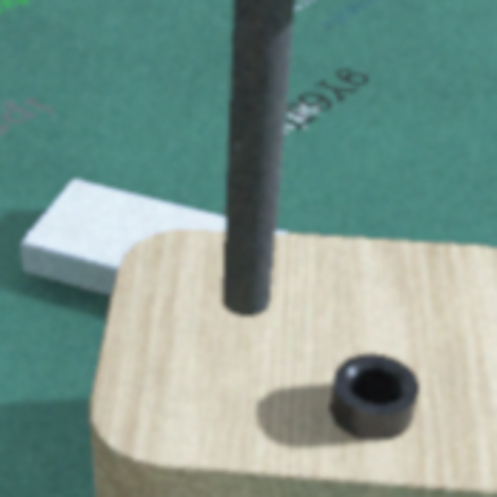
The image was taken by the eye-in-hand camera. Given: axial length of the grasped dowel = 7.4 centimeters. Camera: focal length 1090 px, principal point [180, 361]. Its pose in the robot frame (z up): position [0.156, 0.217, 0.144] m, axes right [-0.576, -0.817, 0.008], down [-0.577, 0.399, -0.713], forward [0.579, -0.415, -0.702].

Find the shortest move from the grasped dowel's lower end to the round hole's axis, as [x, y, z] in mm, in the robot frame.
[-13.7, -11.4, 0.0]
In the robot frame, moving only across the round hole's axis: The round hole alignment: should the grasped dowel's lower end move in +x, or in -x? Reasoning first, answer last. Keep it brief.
Move right ≈ 17.8 mm, along [-0.71, -0.71, 0.00]
Move away from the camera ≈ -1.6 mm, along [0.71, -0.71, 0.00]
x: 17.8 × -0.71 + -1.6 × 0.71 = -13.8 mm
So: -x
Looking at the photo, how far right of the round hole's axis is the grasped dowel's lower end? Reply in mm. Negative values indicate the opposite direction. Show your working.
Bottom at [245, 300], round hole at [376, 383]
Gap along the axis ≈ 10.0 mm
Pushed straight in, it lands at [242, 357]
Its miss has a component of 136.5 px left
Scale that way ≈ 7.67 px/mm
Offset = 136.5 / 7.67 = 17.8 mm
So: -17.8
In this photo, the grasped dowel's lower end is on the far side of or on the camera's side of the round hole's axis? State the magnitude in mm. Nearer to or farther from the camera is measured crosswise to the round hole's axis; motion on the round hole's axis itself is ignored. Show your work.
Bottom at [245, 300], round hole at [376, 383]
Gap along the axis ≈ 10.0 mm
Pushed straight in, it lands at [242, 357]
Its miss has a component of 8.4 px away from the camera
Scale that way ≈ 5.35 px/mm
Offset = 8.4 / 5.35 = 1.6 mm
So: far side, 1.6 mm
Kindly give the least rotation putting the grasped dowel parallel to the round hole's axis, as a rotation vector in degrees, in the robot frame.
[-1, -1, 0]
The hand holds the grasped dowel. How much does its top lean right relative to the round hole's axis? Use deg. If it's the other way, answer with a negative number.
0
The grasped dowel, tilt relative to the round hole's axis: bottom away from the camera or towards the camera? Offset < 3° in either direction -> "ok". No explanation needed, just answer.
ok
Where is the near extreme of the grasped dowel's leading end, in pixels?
[242, 316]
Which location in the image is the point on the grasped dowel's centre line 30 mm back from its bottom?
[258, 86]
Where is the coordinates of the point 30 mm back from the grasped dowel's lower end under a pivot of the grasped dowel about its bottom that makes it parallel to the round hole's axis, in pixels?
[260, 90]
